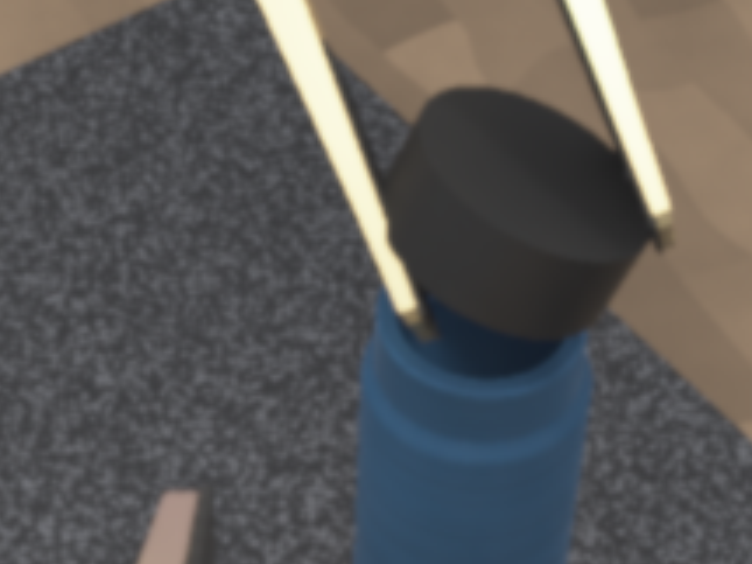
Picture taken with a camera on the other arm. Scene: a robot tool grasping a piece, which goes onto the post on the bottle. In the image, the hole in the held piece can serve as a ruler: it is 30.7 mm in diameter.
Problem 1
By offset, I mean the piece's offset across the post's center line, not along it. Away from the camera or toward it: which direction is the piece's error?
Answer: Toward the camera.
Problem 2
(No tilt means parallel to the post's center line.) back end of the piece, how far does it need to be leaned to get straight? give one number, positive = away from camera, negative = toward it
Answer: -11°
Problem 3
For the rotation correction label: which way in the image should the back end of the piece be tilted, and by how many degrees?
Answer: Left, 22°
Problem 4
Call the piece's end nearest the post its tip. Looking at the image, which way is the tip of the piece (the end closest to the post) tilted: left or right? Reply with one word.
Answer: left
